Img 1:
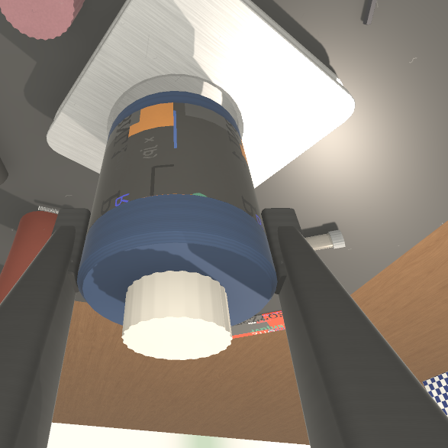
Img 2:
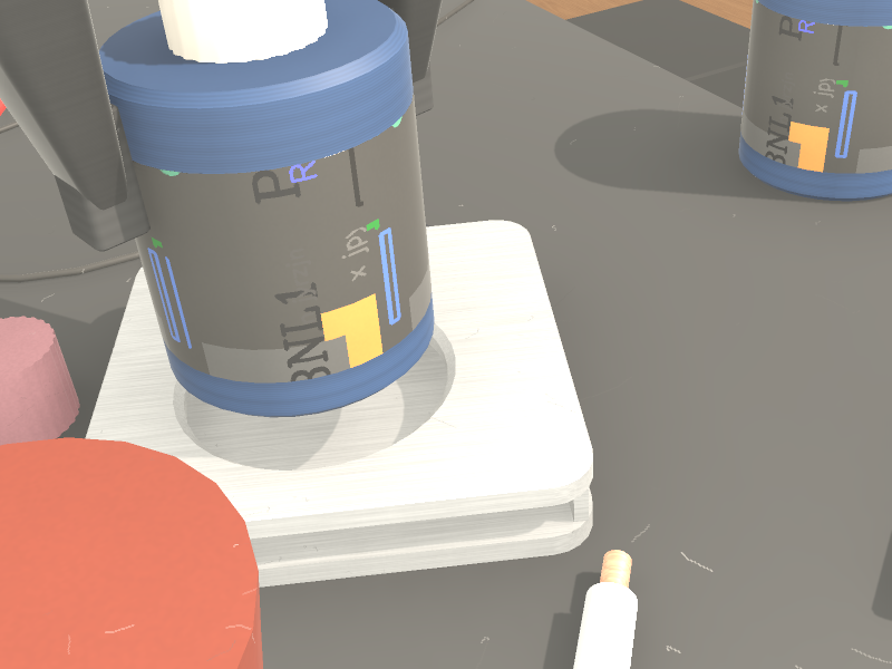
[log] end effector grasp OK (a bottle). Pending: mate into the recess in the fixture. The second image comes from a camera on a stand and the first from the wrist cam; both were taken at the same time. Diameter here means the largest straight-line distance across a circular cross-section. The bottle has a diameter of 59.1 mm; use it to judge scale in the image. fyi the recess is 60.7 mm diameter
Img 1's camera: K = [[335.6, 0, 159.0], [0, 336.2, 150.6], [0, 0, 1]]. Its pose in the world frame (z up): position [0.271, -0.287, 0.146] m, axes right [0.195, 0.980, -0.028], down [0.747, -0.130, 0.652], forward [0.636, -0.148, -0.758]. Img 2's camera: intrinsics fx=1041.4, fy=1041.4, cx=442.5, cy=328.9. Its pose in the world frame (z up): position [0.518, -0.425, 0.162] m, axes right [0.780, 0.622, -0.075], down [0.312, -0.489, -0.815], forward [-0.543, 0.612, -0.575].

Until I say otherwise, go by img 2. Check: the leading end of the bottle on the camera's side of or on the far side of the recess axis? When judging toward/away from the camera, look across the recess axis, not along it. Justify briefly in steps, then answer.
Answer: Img 2: leading end at (303, 338), recess at (315, 373)
Img 1: leading end at (173, 145), recess at (174, 135)
Let g be the gap along the axis, d the offset away from img 2's camera, and s the offset to the right in img 2
s ≈ -1.1 mm
In img 2 it looks 8.2 mm out along the axis: 0.8 g + 0.59 d = 8.2
In img 1 it looks 4.6 mm out along the axis: 0.62 g - 0.68 d + 0.4 s = 4.6
Solving: g = 9.4 mm, d = 1.2 mm
Answer: Far side

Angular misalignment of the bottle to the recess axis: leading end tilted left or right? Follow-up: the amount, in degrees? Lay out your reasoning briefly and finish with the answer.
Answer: Leading end at (303, 338)
50 mm back along its center line: (266, 132)
If it were straight, that would be at (265, 132)
The difference has a component of 1.1 px right
At about 5.12 px/mm, that's 1.1 / 5.12 = 0.2 mm
Its rear end leans asin(0.2 / 50) = 0° that way
Answer: 0°

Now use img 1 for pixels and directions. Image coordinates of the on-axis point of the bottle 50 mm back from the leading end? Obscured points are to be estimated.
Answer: (175, 239)

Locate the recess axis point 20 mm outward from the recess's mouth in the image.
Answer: (174, 163)

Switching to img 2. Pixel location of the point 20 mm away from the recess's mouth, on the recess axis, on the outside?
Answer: (301, 300)

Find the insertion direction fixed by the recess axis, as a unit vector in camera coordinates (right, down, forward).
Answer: [0.07, 0.82, 0.57]

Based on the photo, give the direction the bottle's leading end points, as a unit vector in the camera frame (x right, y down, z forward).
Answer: [0.07, 0.82, 0.57]

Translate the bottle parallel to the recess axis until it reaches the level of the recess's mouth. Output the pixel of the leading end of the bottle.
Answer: (310, 371)

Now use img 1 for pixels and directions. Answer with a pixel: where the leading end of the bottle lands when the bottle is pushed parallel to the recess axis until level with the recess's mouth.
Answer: (173, 132)
